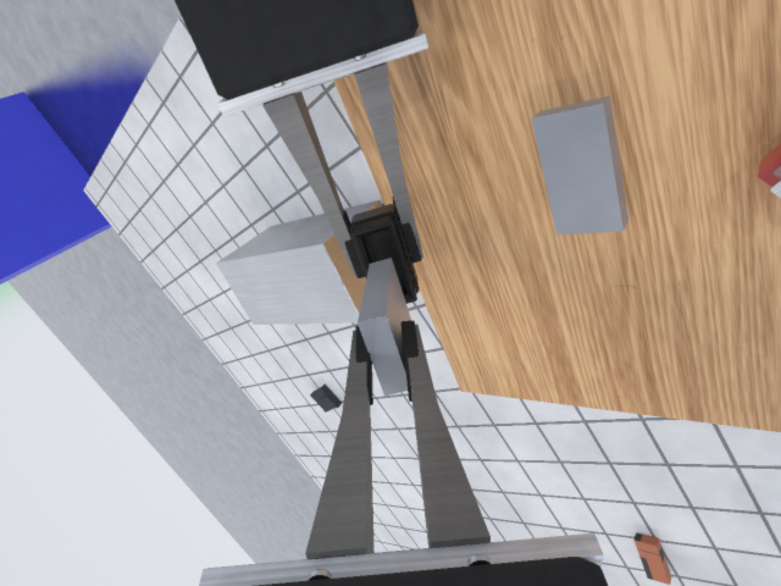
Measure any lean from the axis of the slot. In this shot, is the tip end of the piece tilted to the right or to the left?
It's tilted to the right.
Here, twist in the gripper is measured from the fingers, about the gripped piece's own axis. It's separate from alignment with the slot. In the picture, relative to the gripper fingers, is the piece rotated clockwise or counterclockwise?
It's rotated counterclockwise.
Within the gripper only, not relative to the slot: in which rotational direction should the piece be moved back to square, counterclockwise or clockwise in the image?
Clockwise
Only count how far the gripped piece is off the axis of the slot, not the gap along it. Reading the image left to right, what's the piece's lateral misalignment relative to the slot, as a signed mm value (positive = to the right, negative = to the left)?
+3 mm
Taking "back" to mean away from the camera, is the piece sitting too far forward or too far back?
too far back
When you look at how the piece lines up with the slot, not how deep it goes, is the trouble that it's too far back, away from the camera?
Yes
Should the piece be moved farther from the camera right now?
No
